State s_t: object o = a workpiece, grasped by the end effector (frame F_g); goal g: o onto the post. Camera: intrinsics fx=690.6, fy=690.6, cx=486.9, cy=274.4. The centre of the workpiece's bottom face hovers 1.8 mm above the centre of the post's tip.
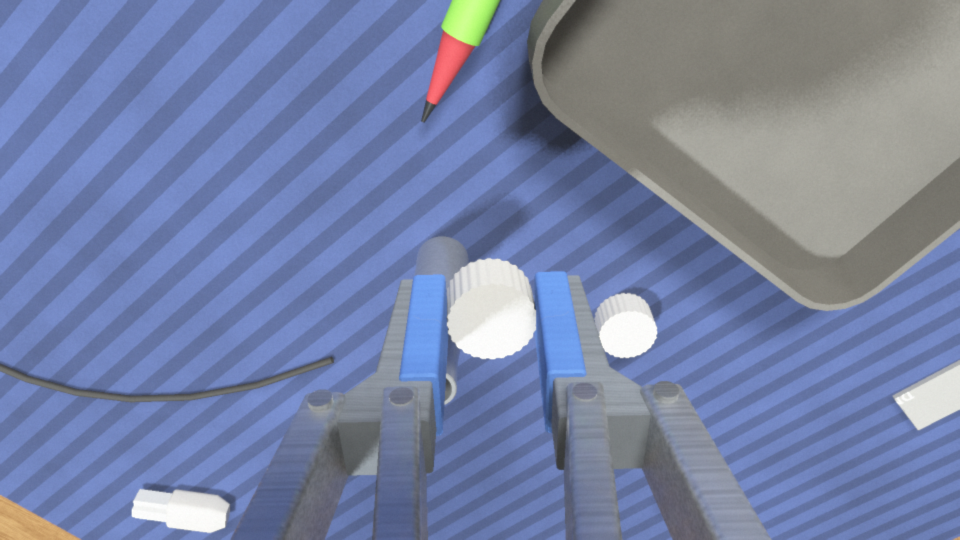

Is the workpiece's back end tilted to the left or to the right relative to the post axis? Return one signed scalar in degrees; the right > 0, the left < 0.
3

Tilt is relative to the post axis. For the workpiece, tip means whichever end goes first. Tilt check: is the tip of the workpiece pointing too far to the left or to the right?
left

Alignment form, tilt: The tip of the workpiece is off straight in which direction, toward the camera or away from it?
The tip is off straight by 2° away from the camera.

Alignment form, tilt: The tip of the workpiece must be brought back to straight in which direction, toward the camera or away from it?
The tip must be brought back 2° toward the camera.

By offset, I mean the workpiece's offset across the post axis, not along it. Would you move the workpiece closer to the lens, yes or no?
No

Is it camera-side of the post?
Yes.

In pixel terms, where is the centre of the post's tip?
(431, 389)

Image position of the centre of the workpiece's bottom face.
(489, 295)

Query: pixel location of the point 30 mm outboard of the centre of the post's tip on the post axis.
(423, 471)

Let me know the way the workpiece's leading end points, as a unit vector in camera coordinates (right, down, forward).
[-0.06, -0.50, 0.86]

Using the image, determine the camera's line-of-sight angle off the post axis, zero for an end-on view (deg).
41

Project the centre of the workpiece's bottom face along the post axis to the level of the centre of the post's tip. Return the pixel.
(488, 291)

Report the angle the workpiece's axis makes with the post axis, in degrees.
4
